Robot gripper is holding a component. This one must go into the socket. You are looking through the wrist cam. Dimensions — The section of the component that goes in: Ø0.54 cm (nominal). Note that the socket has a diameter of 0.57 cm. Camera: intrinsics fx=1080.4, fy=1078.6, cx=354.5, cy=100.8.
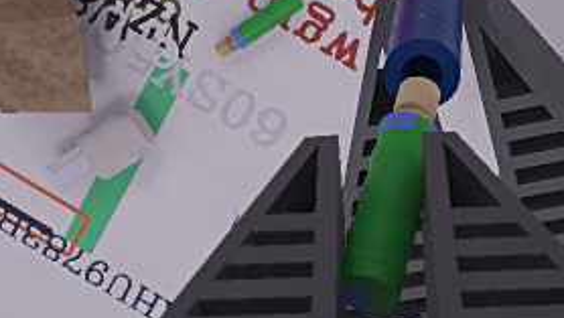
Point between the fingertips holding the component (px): [382, 186]
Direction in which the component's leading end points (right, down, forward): [0.22, -0.70, 0.68]
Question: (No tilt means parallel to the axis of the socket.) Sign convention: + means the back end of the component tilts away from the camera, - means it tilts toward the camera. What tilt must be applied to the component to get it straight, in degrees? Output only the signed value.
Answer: -21
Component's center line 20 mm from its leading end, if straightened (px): [411, 163]
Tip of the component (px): [420, 90]
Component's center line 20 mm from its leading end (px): [389, 208]
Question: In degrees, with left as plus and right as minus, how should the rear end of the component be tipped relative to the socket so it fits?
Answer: -6°
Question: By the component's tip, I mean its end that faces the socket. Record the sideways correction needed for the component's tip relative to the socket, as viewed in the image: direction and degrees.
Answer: Left, 6°
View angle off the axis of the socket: 24 degrees
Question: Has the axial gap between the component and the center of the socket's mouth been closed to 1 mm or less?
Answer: No
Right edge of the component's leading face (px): [440, 94]
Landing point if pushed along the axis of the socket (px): [422, 73]
